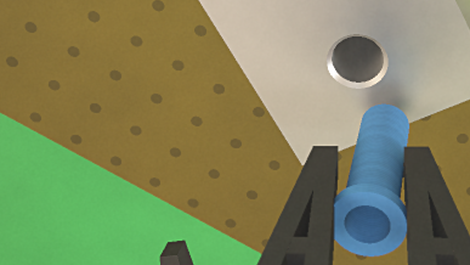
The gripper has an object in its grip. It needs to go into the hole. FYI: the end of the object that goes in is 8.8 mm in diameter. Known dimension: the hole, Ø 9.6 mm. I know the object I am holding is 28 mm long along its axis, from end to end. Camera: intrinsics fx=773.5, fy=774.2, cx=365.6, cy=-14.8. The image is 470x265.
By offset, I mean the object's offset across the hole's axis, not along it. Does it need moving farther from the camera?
No.

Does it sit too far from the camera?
Yes.

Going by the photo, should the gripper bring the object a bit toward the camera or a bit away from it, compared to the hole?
A bit toward the camera, 10.3 mm.

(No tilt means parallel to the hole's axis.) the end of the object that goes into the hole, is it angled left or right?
right

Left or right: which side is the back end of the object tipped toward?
Left

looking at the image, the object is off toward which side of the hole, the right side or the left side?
the right side
